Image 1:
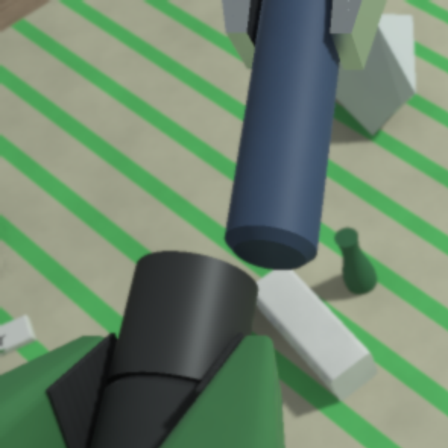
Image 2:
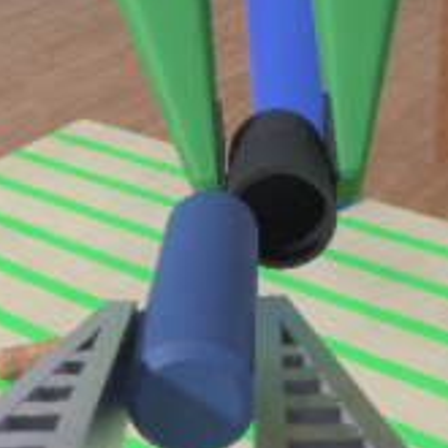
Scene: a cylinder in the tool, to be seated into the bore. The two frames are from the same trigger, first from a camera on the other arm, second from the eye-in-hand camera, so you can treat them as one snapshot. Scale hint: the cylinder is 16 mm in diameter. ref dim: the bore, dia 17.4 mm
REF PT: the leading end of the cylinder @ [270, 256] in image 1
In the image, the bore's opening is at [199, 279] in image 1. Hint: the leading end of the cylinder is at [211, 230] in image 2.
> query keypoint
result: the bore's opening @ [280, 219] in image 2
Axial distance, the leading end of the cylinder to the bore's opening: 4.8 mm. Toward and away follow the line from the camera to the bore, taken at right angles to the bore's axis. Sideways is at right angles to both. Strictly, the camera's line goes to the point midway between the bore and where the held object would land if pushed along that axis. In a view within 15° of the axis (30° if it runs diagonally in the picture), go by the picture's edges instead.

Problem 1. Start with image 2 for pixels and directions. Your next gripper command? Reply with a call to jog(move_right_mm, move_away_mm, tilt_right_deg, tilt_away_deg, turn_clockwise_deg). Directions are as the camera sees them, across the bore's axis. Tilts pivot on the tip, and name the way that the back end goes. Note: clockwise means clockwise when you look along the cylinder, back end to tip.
jog(12.2, -0.2, 0, 4, 0)
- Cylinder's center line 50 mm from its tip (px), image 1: [302, 27]
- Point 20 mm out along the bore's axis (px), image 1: [218, 184]
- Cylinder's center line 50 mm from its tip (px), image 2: [195, 363]
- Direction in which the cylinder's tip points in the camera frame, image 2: [0.03, -0.34, 0.94]
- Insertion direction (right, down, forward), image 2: [0.02, -0.40, 0.91]
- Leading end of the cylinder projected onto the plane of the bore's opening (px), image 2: [212, 219]
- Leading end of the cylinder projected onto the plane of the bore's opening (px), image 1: [266, 279]

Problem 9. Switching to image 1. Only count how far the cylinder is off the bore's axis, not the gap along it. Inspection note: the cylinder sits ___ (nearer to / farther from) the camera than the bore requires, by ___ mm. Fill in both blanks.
Nearer to, 6 mm

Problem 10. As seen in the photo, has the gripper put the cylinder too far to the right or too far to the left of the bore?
It has put it too far to the right.

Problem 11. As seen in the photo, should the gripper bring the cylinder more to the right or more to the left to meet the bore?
It should bring it more to the left.
